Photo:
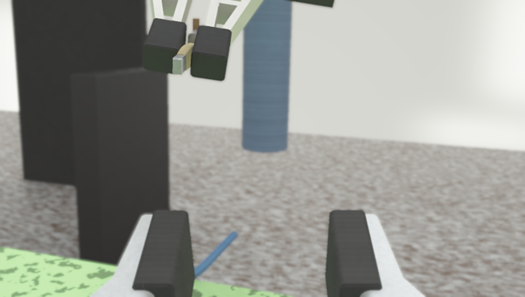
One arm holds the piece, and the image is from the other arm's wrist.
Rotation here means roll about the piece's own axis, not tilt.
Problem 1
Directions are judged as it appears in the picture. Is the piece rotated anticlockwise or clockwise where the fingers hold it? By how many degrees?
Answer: 6 degrees anticlockwise
